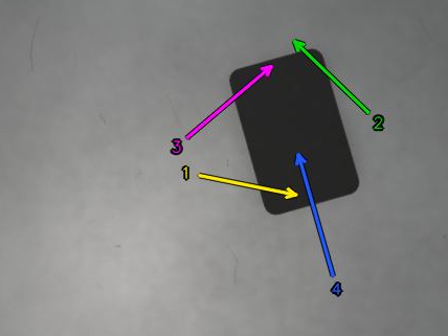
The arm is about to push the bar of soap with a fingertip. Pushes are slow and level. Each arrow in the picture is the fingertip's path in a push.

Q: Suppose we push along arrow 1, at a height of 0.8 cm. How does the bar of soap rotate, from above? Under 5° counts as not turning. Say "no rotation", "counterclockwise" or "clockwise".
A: counterclockwise

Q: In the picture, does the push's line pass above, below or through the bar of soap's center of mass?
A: Below it

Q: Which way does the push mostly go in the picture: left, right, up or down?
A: right
